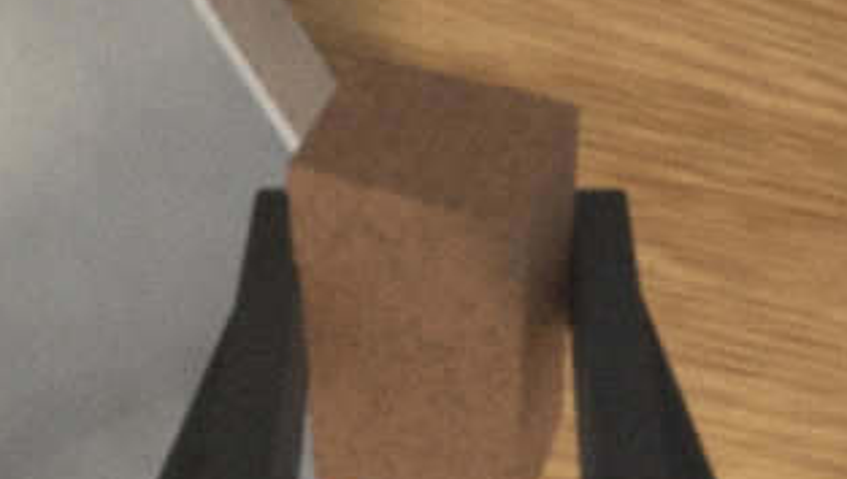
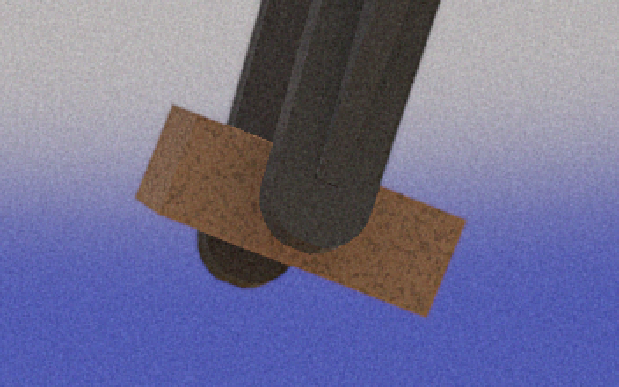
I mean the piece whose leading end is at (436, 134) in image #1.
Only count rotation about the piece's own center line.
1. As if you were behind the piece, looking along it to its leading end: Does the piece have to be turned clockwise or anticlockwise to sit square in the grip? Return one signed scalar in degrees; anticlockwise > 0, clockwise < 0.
-20

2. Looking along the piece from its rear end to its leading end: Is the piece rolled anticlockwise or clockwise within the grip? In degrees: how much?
anticlockwise, 20 deg

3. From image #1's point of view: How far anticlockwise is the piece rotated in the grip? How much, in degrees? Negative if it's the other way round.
-20
